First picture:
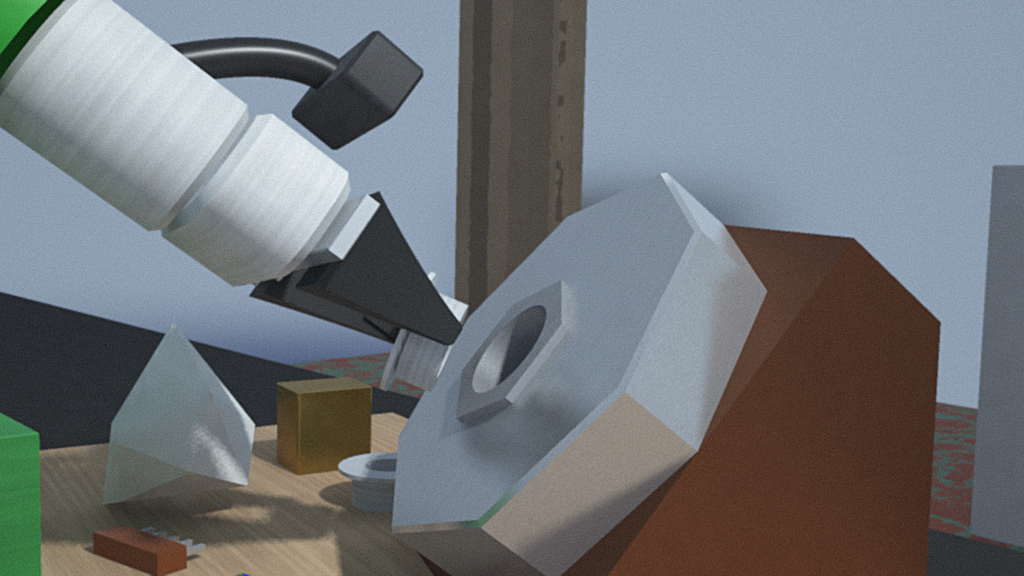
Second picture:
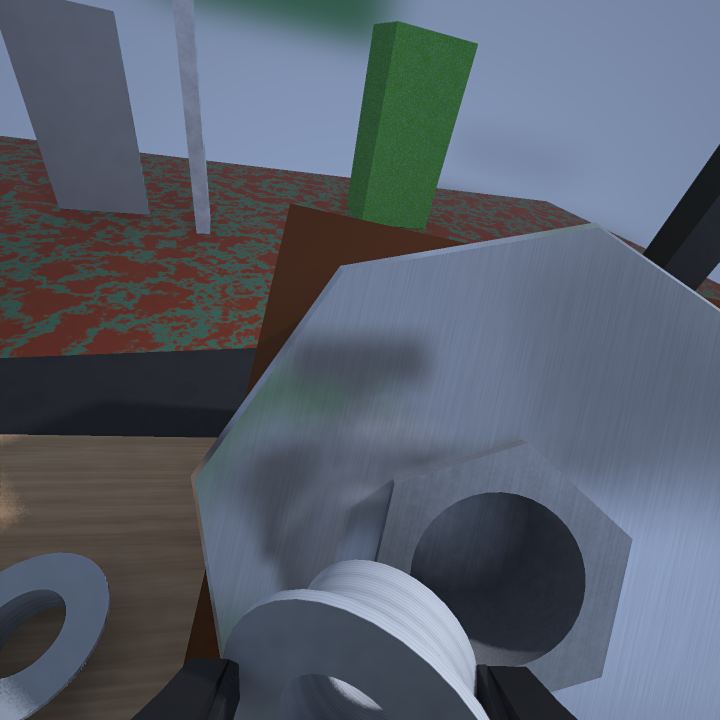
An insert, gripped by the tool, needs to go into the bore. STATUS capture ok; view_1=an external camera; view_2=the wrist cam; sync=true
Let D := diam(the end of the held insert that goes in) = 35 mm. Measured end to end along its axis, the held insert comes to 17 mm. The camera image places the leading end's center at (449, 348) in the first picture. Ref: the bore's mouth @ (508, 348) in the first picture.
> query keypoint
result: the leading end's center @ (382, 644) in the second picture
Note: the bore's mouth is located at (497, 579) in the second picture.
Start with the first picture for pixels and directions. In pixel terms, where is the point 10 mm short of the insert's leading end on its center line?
(425, 338)
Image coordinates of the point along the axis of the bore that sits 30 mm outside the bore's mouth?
(445, 297)
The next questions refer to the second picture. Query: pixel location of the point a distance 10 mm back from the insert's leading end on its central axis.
(363, 696)
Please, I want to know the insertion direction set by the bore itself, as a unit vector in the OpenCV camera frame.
[0.01, 0.01, 1.00]
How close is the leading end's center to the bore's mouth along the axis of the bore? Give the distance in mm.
9.8 mm
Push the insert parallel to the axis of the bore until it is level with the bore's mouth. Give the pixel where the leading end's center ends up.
(379, 609)
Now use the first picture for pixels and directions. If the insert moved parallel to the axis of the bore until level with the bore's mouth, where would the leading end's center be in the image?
(469, 364)
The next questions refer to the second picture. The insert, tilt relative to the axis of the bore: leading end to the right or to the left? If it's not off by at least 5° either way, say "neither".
right
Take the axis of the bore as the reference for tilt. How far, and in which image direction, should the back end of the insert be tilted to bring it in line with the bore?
25° to the right
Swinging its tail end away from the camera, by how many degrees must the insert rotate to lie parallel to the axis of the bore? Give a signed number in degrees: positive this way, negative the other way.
-2
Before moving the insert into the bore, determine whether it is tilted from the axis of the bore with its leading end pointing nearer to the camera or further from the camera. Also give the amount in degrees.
2° nearer
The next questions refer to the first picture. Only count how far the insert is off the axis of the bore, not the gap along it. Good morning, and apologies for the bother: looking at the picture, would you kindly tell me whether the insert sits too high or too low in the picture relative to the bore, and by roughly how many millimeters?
Too low, by 13.6 mm
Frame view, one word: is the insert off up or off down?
down
